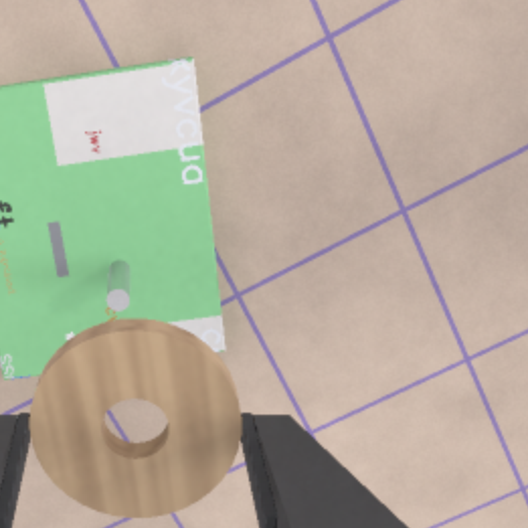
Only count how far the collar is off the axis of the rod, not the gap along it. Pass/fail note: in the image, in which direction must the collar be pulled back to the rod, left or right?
Left
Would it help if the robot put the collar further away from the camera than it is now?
No
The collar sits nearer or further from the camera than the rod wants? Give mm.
Further, 1 mm.
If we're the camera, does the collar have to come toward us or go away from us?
toward us
